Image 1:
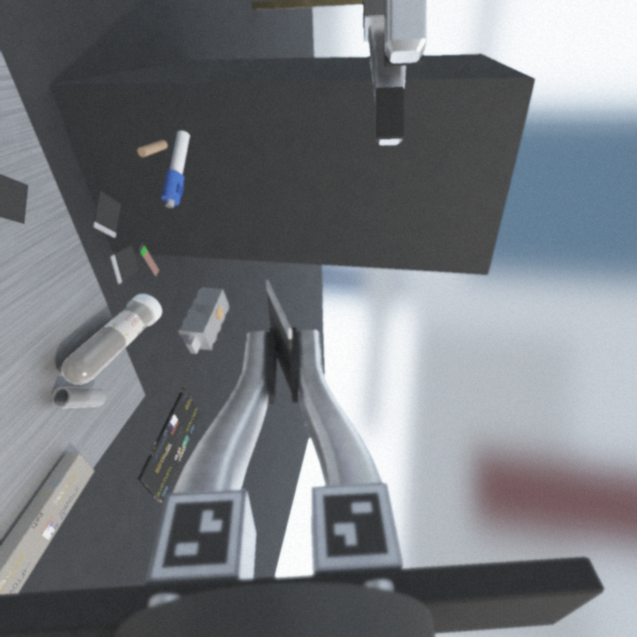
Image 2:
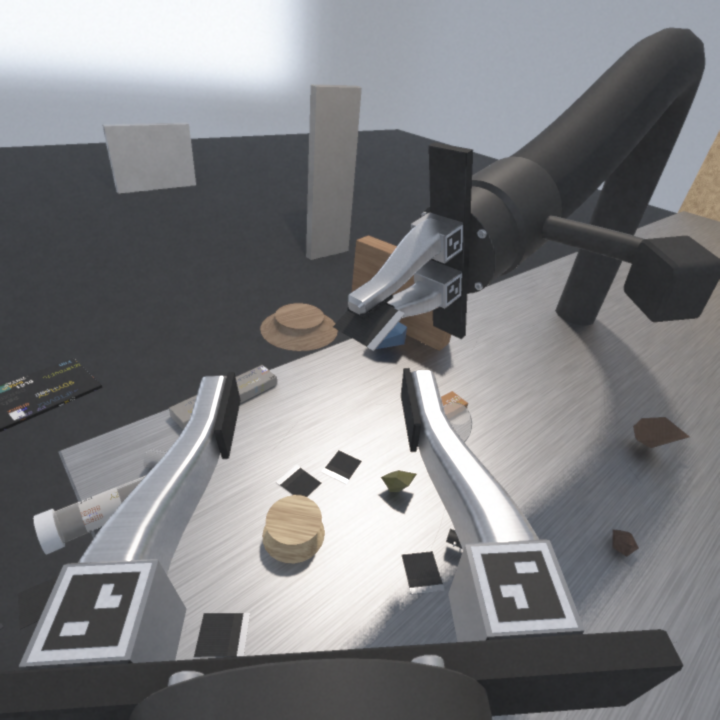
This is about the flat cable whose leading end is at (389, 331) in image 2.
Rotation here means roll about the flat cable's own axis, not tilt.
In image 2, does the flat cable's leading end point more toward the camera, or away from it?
Toward
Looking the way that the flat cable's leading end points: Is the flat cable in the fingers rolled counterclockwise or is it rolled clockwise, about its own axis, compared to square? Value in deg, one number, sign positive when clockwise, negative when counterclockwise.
17
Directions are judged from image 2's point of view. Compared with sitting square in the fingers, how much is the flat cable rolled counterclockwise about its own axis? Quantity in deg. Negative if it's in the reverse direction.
17
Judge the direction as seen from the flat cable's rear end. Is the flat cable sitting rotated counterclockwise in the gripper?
No
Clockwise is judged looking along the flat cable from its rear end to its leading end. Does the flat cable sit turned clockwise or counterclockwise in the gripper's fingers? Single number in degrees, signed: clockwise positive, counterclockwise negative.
17
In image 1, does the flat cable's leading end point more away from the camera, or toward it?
Toward
